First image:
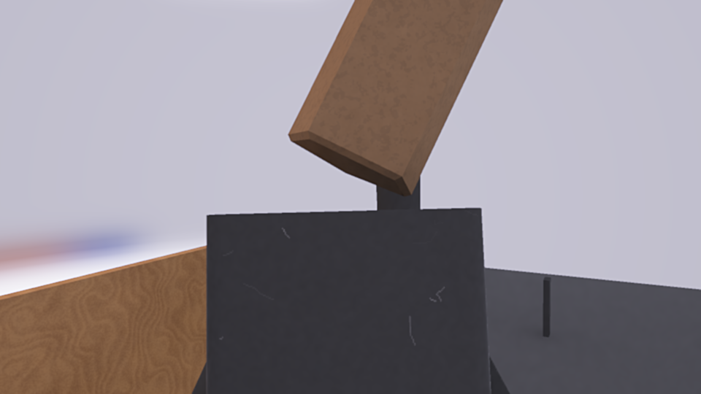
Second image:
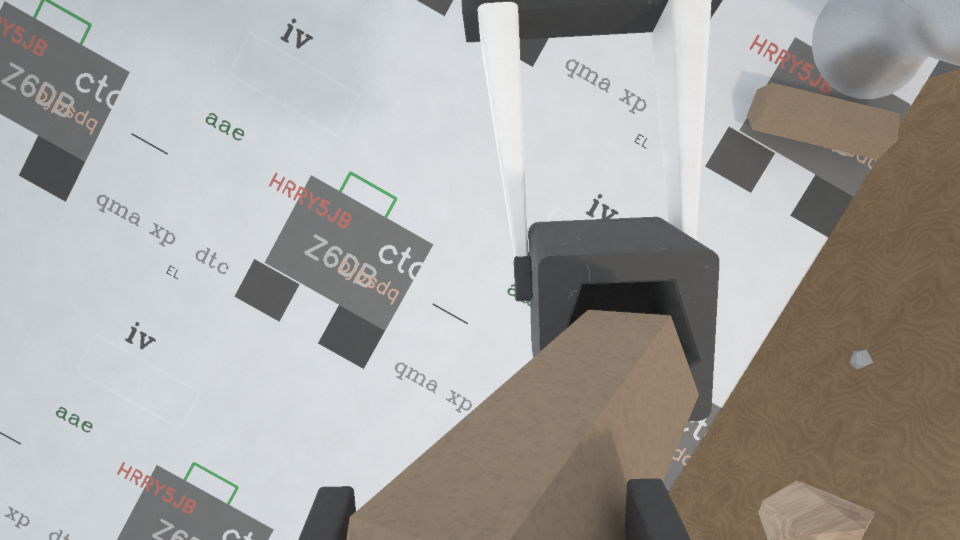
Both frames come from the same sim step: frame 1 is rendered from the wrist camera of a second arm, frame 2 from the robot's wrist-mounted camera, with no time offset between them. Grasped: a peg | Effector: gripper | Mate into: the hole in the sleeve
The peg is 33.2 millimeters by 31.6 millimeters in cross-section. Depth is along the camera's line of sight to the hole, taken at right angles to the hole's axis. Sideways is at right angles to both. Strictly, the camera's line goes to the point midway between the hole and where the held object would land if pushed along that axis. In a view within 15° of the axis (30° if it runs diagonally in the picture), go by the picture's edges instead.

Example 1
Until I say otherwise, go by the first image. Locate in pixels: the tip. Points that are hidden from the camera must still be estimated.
(348, 166)
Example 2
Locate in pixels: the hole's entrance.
(344, 216)
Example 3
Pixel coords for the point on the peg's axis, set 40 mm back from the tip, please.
(422, 14)
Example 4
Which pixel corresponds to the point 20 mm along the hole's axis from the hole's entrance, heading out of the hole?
(341, 127)
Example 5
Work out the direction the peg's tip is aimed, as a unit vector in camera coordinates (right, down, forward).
[-0.43, 0.90, -0.06]
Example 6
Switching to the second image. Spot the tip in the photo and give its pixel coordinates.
(630, 364)
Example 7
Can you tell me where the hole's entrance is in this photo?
(627, 341)
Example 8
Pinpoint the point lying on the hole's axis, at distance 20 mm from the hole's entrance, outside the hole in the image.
(644, 372)
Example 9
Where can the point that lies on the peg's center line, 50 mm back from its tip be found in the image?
(558, 463)
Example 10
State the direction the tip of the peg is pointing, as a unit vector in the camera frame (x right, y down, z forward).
[0.48, -0.23, 0.85]
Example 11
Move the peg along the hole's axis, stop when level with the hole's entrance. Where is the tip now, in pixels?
(621, 347)
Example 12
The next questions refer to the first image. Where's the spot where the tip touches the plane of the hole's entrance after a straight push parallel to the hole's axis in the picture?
(350, 216)
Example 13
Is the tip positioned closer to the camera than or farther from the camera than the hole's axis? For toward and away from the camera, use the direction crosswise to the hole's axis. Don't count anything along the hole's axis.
Farther
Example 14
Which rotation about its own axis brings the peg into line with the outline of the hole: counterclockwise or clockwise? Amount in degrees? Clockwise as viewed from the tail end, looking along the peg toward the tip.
Clockwise, 3 degrees
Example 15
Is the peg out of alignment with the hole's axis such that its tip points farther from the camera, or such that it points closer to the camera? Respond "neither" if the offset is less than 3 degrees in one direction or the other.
neither
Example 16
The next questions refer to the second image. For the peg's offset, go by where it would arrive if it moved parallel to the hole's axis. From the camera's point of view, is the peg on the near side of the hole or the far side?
The far side.
